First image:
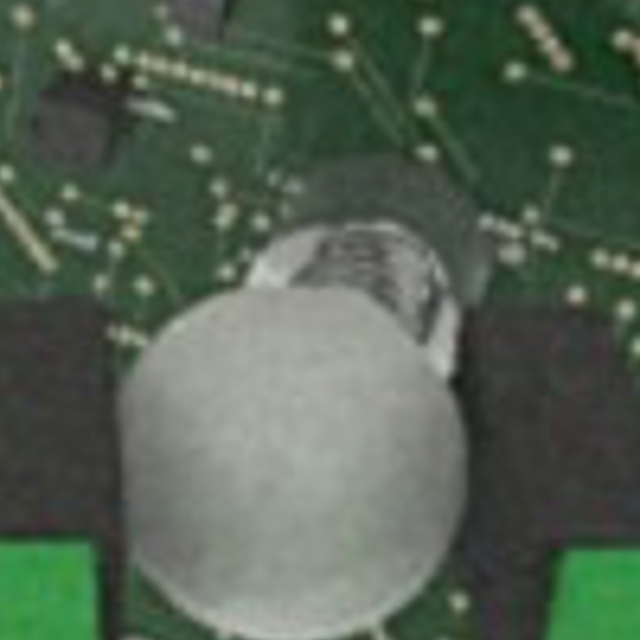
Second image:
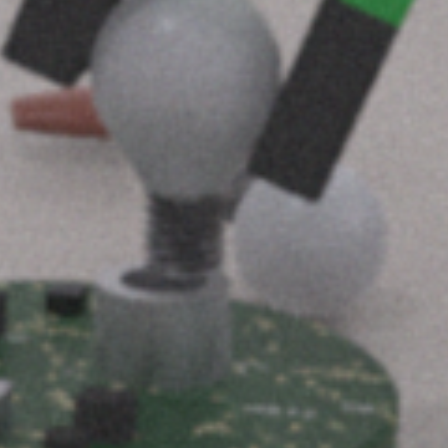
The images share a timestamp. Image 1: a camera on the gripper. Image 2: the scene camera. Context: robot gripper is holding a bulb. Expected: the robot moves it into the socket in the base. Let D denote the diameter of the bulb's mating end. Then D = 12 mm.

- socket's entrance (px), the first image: (349, 321)
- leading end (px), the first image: (379, 278)
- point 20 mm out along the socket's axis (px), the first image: (285, 456)
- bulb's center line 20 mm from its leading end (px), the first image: (312, 407)
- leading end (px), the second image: (184, 268)
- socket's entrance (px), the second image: (163, 279)
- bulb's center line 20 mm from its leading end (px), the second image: (185, 127)
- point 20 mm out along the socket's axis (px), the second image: (165, 139)
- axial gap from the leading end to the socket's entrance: 0.3 mm
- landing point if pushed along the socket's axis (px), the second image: (184, 270)
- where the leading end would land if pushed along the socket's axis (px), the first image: (380, 276)
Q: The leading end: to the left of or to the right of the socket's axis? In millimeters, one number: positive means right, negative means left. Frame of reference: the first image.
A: 0.7
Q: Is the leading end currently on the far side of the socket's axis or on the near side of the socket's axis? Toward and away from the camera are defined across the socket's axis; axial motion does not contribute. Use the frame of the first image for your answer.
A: near side
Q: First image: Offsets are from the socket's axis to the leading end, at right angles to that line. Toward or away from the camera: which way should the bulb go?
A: Away from the camera
